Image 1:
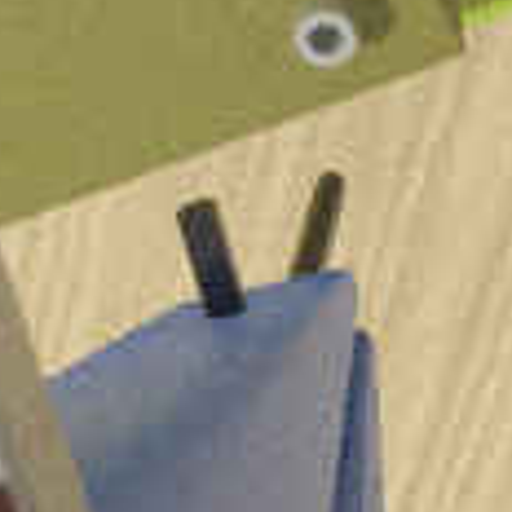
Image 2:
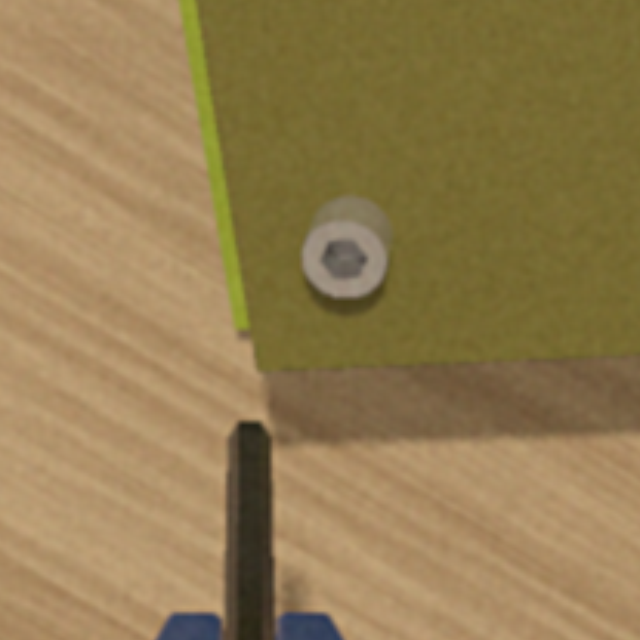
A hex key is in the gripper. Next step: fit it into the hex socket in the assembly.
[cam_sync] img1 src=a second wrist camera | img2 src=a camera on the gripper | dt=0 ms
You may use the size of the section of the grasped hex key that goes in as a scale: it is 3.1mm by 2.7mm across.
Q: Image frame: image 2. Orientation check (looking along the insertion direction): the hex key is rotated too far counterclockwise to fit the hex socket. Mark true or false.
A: False
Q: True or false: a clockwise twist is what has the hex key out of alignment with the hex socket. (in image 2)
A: True
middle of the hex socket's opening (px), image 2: (343, 259)
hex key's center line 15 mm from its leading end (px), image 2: (249, 554)
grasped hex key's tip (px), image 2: (249, 436)
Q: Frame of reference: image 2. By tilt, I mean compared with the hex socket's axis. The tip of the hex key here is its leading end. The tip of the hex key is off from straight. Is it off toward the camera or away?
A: away
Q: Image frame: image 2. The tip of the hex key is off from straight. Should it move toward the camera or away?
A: toward
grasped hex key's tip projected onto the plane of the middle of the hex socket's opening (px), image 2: (308, 262)
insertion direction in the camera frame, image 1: [-0.07, -0.46, 0.88]
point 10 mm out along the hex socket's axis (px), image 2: (326, 317)
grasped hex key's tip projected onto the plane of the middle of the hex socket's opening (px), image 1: (336, 61)
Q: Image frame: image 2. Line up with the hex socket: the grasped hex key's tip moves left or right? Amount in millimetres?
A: 2.7 mm right
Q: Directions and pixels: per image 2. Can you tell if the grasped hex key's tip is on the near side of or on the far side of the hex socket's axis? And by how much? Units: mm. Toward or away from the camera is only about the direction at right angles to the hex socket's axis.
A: 1.2 mm to the far side
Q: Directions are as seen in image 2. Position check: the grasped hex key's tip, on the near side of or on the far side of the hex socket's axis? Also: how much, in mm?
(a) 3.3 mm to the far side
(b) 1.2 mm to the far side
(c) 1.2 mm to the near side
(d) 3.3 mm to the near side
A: b
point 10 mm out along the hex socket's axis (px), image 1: (323, 80)
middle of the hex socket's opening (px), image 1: (325, 39)
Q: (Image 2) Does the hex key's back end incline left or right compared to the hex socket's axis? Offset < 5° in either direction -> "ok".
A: right
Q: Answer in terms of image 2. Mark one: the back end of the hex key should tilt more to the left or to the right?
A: left
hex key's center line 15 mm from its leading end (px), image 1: (316, 242)
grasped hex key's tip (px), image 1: (332, 184)
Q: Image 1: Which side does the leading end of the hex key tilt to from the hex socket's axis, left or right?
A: right
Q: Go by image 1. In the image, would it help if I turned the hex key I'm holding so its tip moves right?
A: No
